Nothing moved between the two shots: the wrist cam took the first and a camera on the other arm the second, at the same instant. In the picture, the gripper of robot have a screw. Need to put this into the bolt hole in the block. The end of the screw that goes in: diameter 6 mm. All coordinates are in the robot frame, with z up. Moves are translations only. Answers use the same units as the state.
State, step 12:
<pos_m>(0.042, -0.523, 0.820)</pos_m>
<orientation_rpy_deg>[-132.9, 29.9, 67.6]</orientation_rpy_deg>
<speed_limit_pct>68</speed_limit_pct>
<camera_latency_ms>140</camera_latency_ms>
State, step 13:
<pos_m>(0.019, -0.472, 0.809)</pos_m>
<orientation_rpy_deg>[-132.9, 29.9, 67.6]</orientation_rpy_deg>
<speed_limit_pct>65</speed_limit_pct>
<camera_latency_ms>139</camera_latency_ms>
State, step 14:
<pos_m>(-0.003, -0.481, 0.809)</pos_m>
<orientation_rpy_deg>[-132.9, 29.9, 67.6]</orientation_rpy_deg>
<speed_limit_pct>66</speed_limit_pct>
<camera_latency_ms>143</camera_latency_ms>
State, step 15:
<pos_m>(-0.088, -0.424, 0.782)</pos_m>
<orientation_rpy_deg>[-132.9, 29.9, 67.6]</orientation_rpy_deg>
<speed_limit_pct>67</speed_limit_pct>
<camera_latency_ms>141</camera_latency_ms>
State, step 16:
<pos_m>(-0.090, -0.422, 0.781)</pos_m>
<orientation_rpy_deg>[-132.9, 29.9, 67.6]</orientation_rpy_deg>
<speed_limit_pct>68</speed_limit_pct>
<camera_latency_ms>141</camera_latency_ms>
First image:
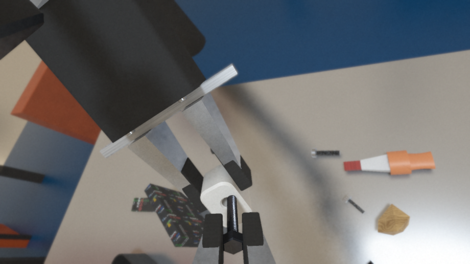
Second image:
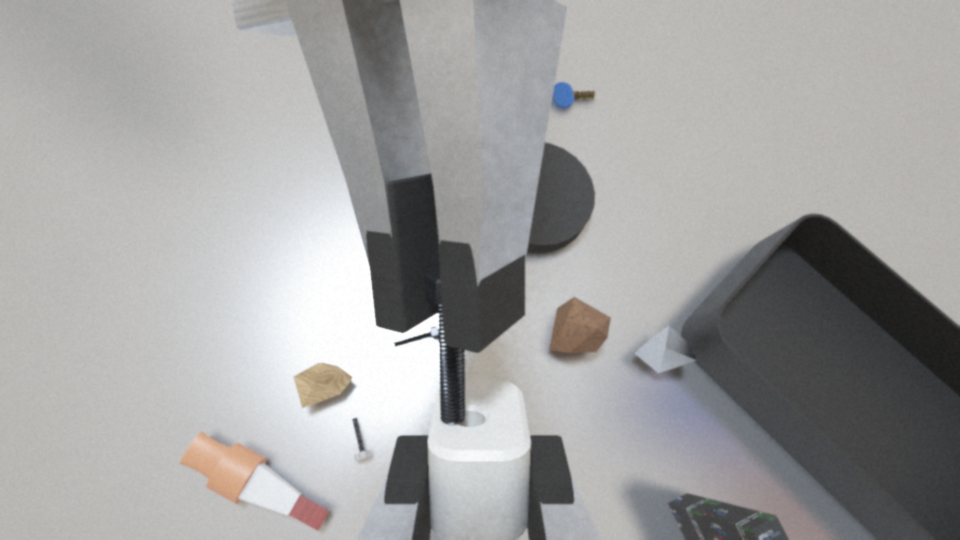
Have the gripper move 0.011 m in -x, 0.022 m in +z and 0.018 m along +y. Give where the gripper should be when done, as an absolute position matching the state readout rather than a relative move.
(-0.101, -0.404, 0.803)
